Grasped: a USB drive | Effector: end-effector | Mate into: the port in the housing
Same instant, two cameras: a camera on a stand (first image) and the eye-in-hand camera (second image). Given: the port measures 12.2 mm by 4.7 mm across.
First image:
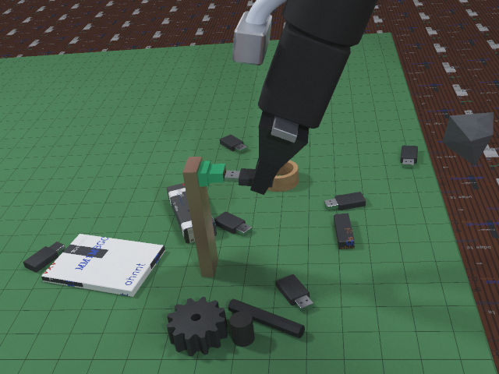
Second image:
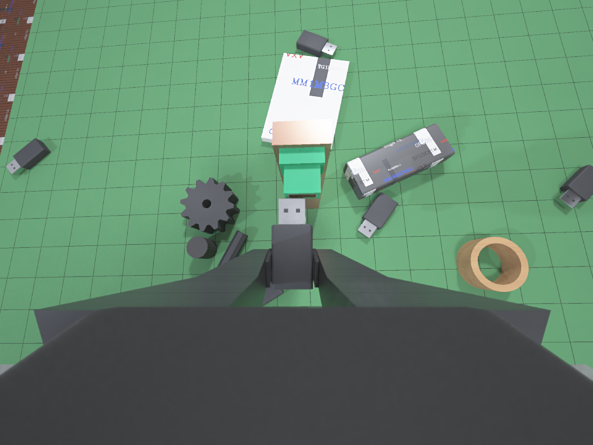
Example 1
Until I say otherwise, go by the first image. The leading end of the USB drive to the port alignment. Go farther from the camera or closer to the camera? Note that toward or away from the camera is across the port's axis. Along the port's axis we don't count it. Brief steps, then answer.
The first image: tip at [225, 175], port at [224, 173]
The second image: tip at [291, 199], port at [302, 195]
Let g be the gap along the axis, d the offset away from the first image's camera, and s the offset downward in the first image
s ≈ 2.4 mm
In the first image it looks 0.6 mm out along the axis: 0.98 g + 0.19 d = 0.6
In the second image it looks -4.8 mm across the axis (right is positive): 0.86 d - 0.5 s = -4.8
Solving: g = 1.4 mm, d = -4.2 mm
Answer: Farther

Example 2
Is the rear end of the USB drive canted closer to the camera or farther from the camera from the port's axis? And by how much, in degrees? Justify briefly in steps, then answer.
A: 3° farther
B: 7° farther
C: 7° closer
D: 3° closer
If it were straight, the USB drive would be seen about 79° from end-on
It's seen about 82° from end-on
Its rear end leans 82 - 79 = 3° farther from the camera, so its tip points closer to the camera
Answer: A

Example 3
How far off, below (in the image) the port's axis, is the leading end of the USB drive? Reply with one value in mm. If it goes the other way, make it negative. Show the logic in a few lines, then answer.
Tip at [225, 175], port at [224, 173]
Gap along the axis ≈ 1.4 mm
Pushed straight in, it lands at [223, 175]
Its miss has a component of 2.9 px down in the image
Scale that way ≈ 1.2 px/mm
Offset = 2.9 / 1.2 = 2.4 mm
Answer: 2.4
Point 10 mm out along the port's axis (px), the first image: [236, 172]
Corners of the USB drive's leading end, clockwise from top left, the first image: [226, 170], [226, 174], [224, 181], [224, 176]
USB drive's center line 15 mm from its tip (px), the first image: [243, 176]
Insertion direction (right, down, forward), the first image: [-0.99, 0.02, 0.15]
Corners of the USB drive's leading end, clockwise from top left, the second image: [278, 198], [305, 198], [304, 199], [279, 200]
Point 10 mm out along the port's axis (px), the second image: [302, 217]
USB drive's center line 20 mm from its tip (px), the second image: [292, 242]
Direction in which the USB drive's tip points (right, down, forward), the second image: [0.00, -1.00, 0.09]
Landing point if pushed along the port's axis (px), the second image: [291, 196]

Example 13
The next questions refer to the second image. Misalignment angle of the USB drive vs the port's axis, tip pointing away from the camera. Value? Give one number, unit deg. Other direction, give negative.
-6

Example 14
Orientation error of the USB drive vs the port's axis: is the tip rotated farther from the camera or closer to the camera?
Closer
